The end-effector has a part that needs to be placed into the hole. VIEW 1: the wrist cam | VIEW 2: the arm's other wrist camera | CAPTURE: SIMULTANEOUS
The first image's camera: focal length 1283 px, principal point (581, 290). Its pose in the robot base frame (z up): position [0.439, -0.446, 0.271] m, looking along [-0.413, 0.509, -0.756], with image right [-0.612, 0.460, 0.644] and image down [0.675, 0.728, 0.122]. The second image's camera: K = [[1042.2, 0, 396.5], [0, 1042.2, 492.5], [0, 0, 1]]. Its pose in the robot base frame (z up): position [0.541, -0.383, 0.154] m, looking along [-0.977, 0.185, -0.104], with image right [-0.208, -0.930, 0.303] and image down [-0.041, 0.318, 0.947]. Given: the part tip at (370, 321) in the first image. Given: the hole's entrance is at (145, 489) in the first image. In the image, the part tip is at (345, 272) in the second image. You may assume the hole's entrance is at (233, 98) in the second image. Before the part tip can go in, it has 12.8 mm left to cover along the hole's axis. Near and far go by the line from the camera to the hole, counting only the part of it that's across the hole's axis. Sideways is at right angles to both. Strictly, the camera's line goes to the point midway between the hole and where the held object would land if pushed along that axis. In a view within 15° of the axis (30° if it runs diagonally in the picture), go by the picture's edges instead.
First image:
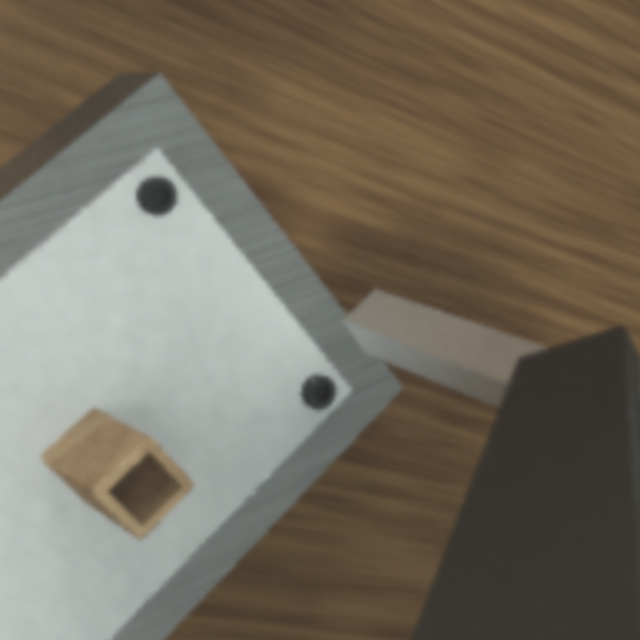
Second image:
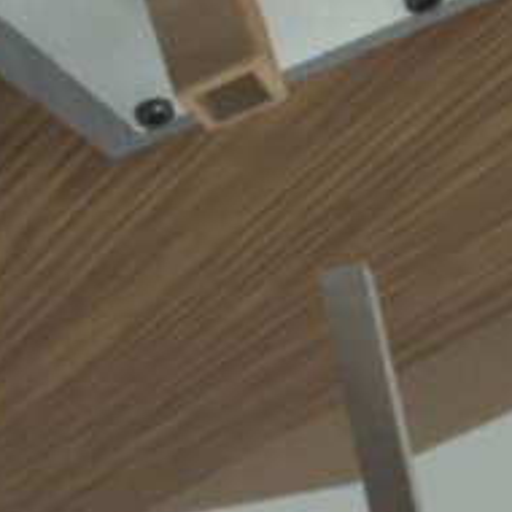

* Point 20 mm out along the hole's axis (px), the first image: (201, 523)
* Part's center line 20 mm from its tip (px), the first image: (448, 350)
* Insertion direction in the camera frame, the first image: [-0.64, -0.12, 0.76]
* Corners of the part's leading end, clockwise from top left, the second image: (318, 272), (361, 260), (371, 272), (329, 283)
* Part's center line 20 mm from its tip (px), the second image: (371, 392)
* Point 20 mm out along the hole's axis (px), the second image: (280, 246)
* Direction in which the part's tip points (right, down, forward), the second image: [-0.21, -0.97, 0.09]
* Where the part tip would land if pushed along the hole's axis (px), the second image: (321, 199)
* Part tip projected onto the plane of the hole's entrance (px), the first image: (329, 310)

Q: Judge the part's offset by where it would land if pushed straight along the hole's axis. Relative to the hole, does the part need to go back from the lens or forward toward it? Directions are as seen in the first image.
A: Forward toward the lens, 16 mm.

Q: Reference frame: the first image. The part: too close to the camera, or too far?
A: Too far

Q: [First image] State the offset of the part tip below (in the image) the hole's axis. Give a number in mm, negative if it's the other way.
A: -36

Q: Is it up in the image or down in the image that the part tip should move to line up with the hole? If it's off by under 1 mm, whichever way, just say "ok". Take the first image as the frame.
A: Down

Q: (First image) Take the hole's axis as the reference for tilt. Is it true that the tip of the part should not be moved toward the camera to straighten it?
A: Yes

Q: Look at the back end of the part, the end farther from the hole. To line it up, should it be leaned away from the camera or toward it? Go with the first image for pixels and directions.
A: Toward it

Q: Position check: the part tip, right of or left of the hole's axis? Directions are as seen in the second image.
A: Right

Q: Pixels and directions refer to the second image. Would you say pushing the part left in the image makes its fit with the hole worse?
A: No
